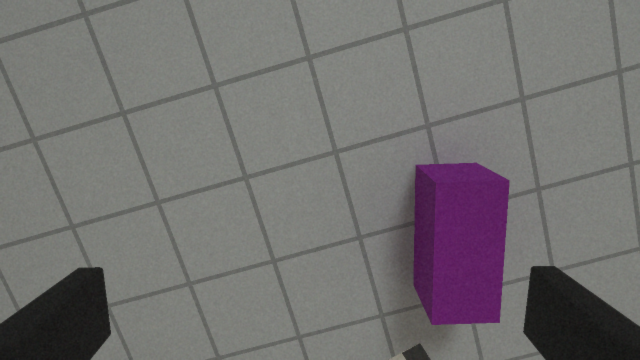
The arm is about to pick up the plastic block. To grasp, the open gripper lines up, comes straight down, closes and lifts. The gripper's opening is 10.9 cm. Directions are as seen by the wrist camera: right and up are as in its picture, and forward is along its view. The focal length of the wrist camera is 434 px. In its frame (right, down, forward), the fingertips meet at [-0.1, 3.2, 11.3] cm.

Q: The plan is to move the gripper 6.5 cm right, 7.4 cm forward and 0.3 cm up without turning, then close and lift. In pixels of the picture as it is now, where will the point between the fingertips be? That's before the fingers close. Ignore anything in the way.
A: [469, 245]

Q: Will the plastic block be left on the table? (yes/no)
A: no
